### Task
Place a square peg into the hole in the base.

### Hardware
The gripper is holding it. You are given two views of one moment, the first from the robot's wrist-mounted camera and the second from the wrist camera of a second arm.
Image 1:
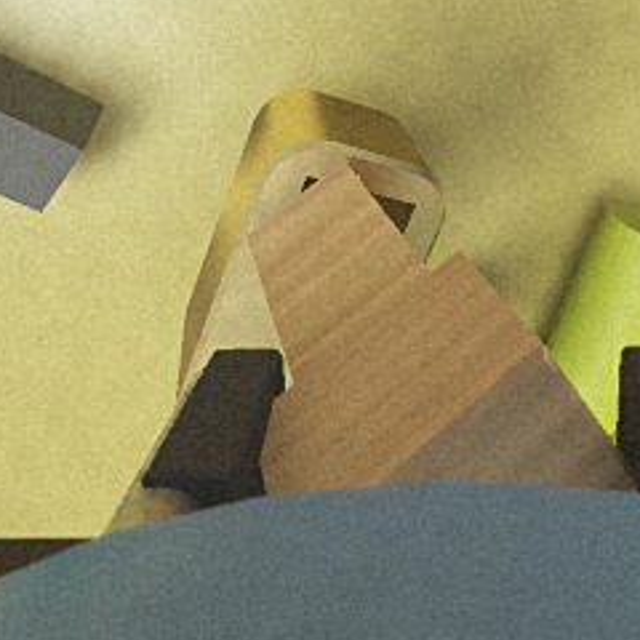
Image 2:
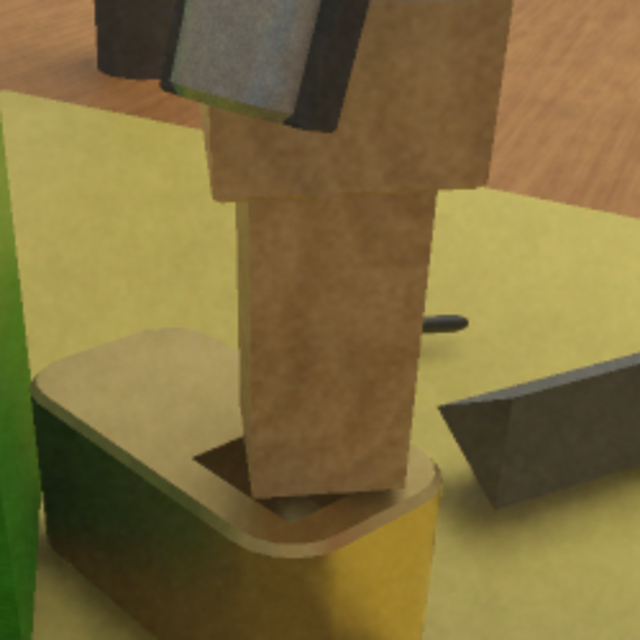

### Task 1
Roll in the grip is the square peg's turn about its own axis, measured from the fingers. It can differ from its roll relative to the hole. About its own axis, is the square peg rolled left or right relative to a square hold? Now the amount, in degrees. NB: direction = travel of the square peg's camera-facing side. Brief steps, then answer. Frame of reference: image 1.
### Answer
Across its tip, its midline runs from [284, 271] to [372, 202]
Square in the fingers, that would run from [273, 247] to [381, 225]
So it's rolled about 31° left
So: left, 31°
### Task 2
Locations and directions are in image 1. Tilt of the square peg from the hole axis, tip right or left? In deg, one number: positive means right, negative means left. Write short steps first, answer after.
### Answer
Tip at [329, 236]
50 mm back along its center line: [414, 388]
If it were straight, that would be at [372, 409]
The difference has a component of 45.4 px right
At about 7.06 px/mm, that's 45.4 / 7.06 = 6.4 mm
Its tail end leans asin(6.4 / 50) = 7° that way, so its tip points left
So: -7
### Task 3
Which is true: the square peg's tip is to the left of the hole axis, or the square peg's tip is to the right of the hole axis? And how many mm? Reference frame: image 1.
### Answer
left, 2.4 mm
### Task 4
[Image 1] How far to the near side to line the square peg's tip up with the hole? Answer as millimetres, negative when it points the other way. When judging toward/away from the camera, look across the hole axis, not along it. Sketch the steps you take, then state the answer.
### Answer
Image 1: tip at [329, 236], hole at [342, 241]
Image 2: tip at [318, 449], hole at [295, 463]
Let g be the gap along the axis, d the offset away from image 1's camera, and s the offset to the right in image 1
s ≈ -2.4 mm
In image 1 it looks -1.8 mm out along the axis: 0.52 g + 0.86 d + 0.01 s = -1.8
In image 2 it looks 2.5 mm out along the axis: 0.85 g + 0.12 d - 0.52 s = 2.5
Solving: g = 1.9 mm, d = -3.2 mm
So: -3.2
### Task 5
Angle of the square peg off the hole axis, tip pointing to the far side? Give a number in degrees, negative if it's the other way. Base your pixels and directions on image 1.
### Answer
1
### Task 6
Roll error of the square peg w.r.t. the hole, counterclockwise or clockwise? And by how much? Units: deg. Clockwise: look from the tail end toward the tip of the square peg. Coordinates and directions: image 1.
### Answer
clockwise, 35°
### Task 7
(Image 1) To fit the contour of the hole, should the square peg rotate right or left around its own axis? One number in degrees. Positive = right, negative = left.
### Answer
-35
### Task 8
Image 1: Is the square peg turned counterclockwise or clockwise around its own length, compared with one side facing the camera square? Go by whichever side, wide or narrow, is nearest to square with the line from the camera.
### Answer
counterclockwise
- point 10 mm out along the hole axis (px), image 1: [349, 266]
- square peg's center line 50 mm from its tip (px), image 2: [329, 160]
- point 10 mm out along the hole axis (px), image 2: [297, 410]
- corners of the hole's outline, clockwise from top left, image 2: [190, 458], [299, 411], [401, 468], [290, 524]
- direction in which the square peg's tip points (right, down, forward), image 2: [0.02, 0.75, 0.66]
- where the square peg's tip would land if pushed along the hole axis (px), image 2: [317, 459]
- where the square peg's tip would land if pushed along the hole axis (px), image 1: [327, 231]
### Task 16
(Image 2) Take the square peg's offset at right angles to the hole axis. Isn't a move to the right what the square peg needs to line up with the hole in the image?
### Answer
No
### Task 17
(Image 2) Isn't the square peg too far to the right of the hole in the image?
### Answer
Yes
